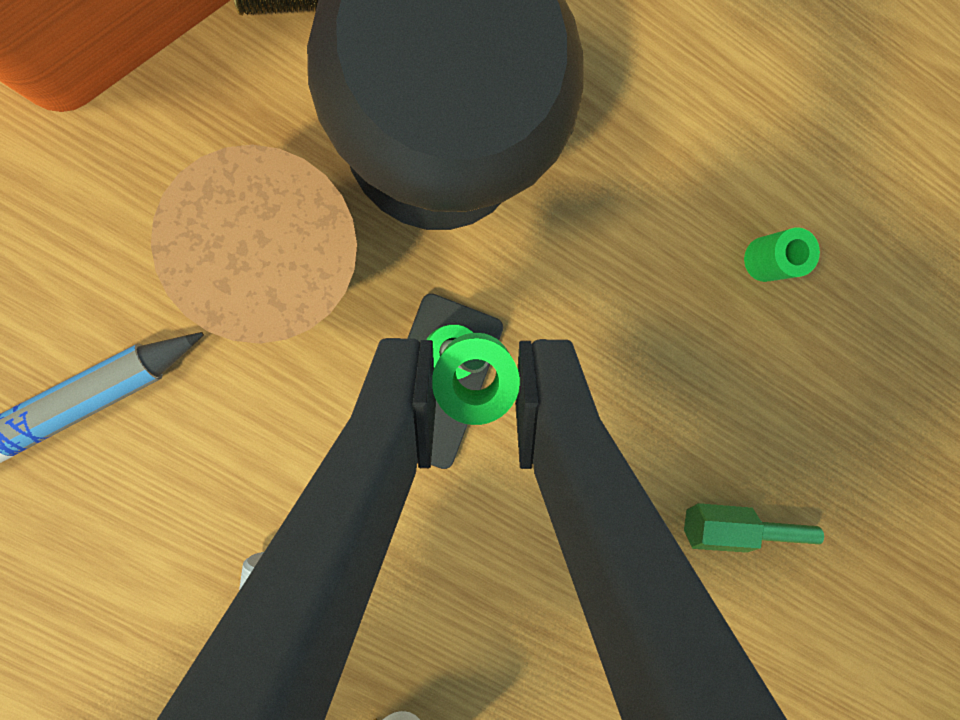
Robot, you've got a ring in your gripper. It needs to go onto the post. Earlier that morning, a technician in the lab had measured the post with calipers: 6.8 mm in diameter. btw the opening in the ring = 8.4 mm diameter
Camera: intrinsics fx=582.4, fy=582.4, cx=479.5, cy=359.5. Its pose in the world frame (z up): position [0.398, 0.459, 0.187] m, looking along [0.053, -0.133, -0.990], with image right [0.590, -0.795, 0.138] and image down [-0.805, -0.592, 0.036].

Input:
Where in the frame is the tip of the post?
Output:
[474, 357]

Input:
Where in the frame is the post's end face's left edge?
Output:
[461, 357]

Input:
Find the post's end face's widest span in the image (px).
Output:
26 px

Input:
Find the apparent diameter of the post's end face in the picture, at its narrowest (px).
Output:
25 px

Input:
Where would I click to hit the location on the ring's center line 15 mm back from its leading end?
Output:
[475, 380]

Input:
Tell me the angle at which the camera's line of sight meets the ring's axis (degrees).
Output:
7 degrees

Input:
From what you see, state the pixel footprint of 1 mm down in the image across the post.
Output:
4.8

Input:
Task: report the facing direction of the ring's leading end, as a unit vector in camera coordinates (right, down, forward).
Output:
[-0.01, -0.11, 0.99]

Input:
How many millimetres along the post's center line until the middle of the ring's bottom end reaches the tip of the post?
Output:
Can't tell exactly when looking along the axis: probably 0 to 3 mm. A side view would settle it.

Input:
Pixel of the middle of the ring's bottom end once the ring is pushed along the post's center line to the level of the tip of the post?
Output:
[475, 369]

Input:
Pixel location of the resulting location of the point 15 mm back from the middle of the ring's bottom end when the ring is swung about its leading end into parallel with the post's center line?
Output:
[486, 374]

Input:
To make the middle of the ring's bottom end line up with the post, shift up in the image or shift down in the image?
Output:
up

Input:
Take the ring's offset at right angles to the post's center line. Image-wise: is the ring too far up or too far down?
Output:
Too far down

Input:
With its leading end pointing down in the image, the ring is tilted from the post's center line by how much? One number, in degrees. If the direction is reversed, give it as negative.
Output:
-4

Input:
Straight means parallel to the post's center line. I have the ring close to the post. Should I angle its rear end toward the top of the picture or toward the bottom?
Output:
Top

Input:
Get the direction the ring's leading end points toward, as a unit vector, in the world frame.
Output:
[0.14, -0.06, -0.99]

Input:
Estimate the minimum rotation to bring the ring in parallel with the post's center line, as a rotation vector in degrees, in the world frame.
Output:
[4, 8, 0]

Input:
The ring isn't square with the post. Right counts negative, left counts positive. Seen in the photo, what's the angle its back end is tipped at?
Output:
8°

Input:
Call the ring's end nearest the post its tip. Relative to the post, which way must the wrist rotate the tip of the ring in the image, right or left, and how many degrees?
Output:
Left, 8 degrees

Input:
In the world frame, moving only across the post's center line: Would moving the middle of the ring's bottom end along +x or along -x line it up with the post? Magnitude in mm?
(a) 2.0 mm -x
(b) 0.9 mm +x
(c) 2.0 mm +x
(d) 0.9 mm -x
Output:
c
